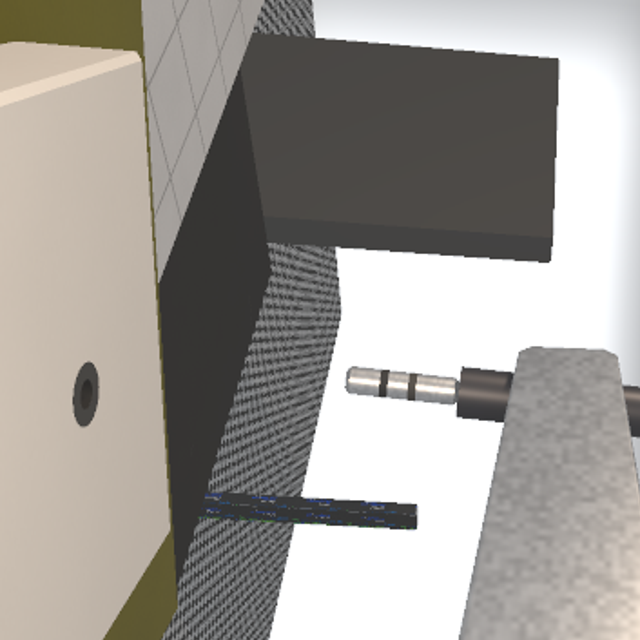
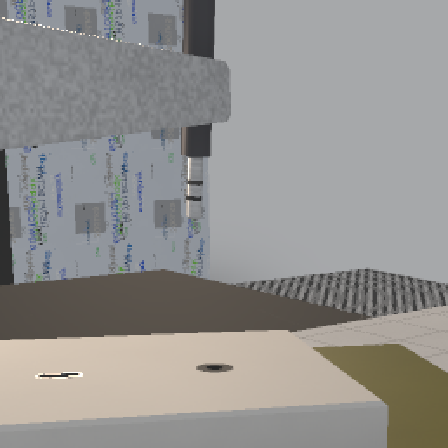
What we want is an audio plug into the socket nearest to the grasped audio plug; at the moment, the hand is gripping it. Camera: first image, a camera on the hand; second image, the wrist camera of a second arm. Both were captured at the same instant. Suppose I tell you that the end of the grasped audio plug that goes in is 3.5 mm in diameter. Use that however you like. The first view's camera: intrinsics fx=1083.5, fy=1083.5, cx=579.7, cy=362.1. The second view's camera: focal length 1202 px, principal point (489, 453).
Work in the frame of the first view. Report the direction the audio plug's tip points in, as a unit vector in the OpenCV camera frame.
[-0.99, -0.11, -0.12]

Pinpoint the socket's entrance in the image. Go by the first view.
(86, 394)

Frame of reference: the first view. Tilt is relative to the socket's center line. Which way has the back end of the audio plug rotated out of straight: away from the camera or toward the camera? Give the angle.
Away from the camera, 3°

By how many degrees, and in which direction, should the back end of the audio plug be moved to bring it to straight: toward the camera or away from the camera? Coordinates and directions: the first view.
3°, toward the camera

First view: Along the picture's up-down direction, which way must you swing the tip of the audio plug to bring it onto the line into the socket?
Downward

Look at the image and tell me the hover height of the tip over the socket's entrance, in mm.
33.2

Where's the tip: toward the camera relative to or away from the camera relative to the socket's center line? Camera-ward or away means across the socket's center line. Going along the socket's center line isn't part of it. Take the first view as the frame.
Toward

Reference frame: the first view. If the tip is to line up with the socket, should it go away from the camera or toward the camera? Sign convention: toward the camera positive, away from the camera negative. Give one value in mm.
-5.0

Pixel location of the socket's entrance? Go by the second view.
(214, 367)

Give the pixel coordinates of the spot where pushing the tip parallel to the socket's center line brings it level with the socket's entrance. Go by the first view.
(73, 361)

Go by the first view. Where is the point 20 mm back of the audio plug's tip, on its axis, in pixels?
(505, 397)

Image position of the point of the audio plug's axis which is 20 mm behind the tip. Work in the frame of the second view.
(196, 127)

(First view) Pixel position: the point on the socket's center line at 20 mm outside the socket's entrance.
(245, 404)

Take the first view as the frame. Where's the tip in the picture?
(346, 379)

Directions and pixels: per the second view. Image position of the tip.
(193, 218)

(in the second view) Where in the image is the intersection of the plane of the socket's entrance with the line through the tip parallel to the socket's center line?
(196, 362)

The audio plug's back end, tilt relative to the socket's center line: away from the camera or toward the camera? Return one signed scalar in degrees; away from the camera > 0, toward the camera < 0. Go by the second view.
-3
